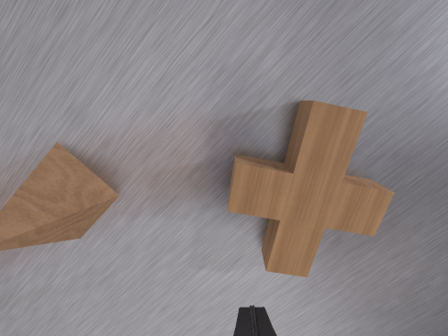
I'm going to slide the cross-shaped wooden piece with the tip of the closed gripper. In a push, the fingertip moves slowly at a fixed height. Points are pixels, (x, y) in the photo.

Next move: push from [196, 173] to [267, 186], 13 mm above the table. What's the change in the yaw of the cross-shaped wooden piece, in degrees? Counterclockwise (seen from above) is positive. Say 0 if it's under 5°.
0
